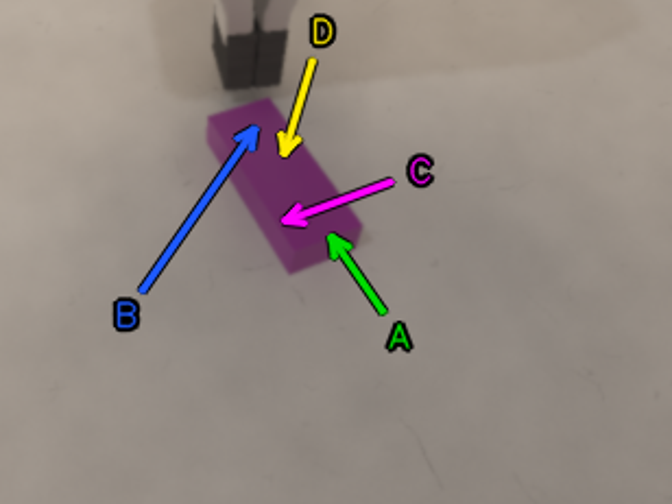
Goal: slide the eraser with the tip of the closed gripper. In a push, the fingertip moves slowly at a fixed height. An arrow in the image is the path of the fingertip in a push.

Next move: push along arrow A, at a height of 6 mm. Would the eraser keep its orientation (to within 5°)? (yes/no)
yes
